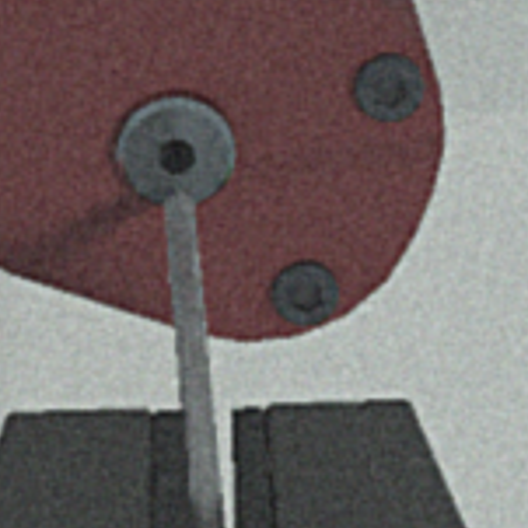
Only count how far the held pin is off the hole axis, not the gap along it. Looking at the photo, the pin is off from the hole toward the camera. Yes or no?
No
